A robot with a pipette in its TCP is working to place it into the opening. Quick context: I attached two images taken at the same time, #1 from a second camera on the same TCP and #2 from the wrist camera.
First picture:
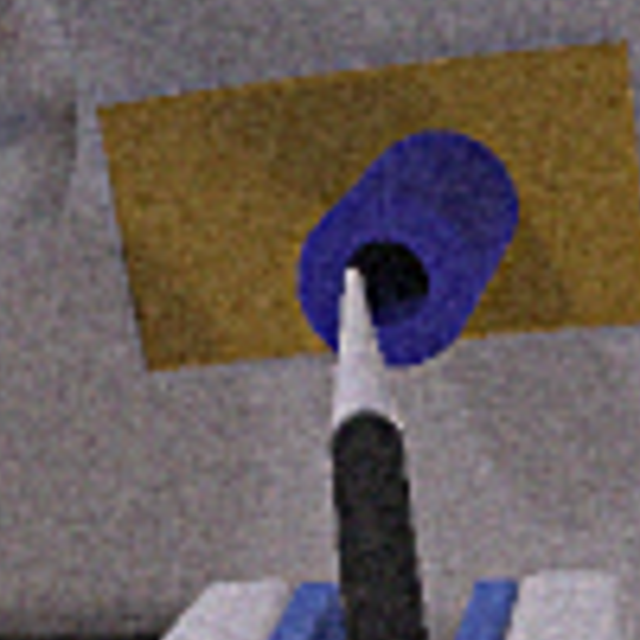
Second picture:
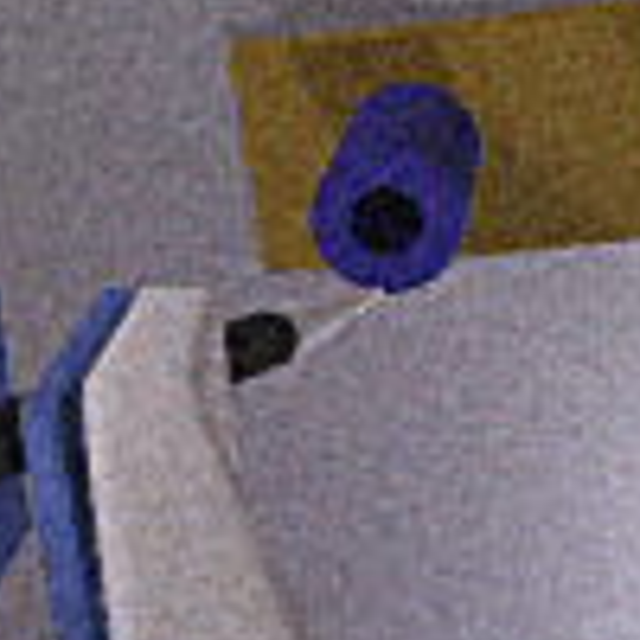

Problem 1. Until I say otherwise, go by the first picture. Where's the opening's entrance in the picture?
(384, 283)

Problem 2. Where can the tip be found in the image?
(352, 273)

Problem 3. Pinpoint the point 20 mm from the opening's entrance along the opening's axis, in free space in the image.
(336, 352)

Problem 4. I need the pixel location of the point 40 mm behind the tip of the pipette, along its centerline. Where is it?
(376, 541)

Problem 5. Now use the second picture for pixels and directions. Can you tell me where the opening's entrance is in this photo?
(385, 222)

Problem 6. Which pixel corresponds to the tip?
(379, 293)

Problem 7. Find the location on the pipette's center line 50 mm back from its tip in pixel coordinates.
(155, 383)

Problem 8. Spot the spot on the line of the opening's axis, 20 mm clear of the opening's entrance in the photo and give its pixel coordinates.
(362, 287)

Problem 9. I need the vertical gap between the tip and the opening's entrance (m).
0.011 m

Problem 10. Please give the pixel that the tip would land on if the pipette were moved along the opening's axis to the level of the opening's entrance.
(391, 257)

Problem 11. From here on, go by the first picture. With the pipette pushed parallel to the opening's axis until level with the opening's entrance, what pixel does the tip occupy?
(378, 240)

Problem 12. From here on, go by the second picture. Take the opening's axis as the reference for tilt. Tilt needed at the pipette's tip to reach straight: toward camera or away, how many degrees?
Toward, 7°

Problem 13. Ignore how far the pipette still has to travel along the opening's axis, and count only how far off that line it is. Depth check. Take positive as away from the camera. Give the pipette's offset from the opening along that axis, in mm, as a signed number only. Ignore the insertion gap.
+4

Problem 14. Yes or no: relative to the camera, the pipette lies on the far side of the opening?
Yes
